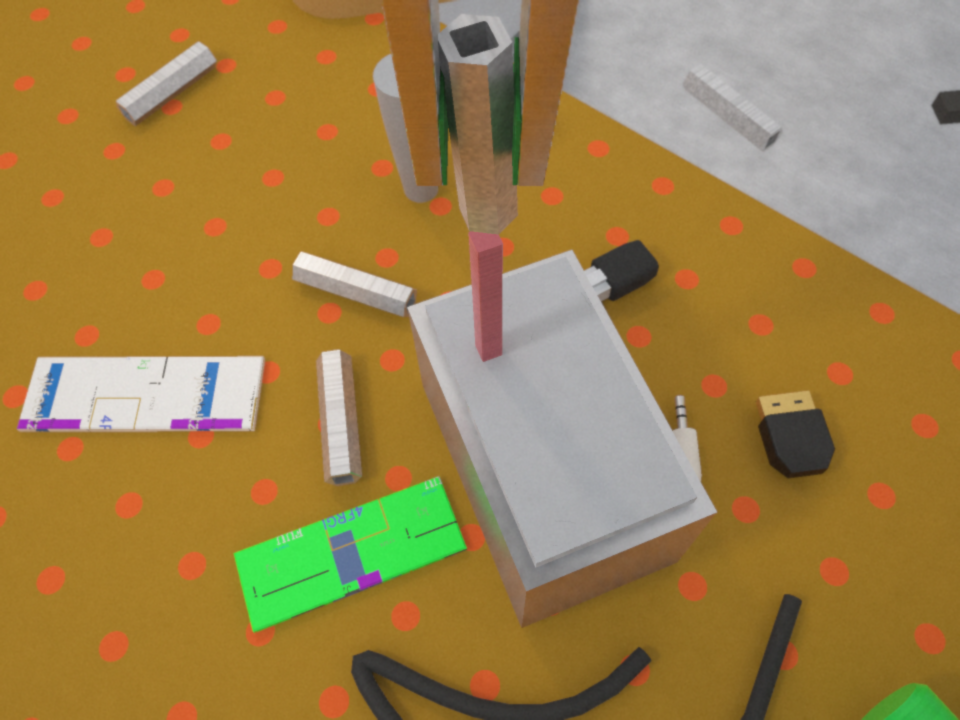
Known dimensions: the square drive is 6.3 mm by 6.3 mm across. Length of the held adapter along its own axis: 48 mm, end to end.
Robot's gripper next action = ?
Tilt the held adapter's upper end 2° right, pivoting on its leading end. Twist it 2° counterclockwise, as seen from its upper end. Move the held adapter 1 mm left and 2 mm away from the camera. Then guide it straight on.
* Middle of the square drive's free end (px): [485, 238]
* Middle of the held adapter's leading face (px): [488, 212]
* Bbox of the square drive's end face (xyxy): [467, 223, 503, 252]
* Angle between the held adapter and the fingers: 4°
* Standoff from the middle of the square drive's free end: 12 mm
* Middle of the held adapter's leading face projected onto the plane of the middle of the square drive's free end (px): [489, 244]
